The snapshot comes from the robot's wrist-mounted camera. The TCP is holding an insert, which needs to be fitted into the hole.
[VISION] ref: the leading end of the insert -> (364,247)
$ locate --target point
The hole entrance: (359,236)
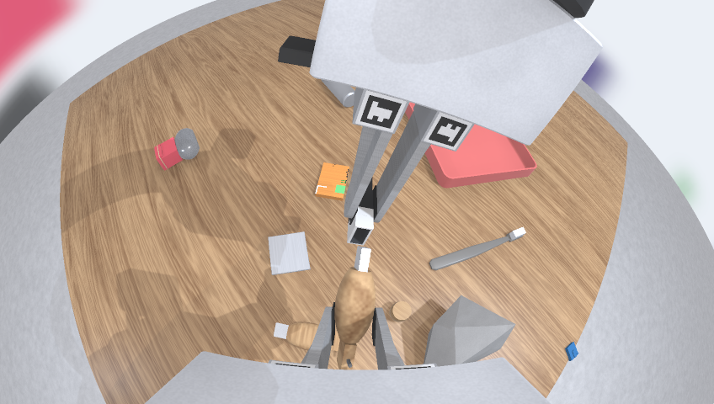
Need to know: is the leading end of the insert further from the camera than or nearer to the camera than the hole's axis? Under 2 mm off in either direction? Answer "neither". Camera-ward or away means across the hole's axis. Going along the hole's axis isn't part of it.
neither
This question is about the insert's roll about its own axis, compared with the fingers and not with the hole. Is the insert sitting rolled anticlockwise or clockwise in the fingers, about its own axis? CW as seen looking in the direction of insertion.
clockwise
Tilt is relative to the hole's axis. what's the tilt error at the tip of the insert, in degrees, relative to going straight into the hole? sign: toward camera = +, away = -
+32.5°
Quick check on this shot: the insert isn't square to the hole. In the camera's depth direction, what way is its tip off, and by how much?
Toward the camera, 32.5°
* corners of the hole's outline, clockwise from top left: (357,228), (369,230), (361,244), (350,242)
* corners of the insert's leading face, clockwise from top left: (357,245), (365,247), (370,248), (362,247)
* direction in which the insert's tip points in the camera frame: [0.16, -0.98, 0.11]
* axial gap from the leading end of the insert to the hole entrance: 6 mm
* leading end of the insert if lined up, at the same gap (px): (359,246)
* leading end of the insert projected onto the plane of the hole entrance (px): (364,237)
